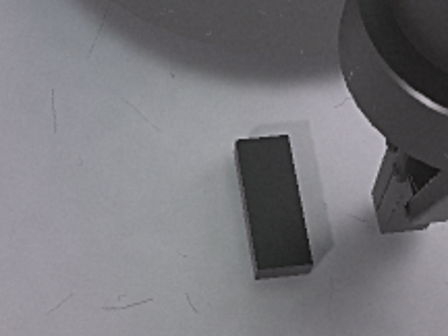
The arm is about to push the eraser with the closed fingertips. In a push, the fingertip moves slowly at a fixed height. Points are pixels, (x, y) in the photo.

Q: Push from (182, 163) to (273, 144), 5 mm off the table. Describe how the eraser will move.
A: It slides, and turns clockwise by about 40° (seen from above).
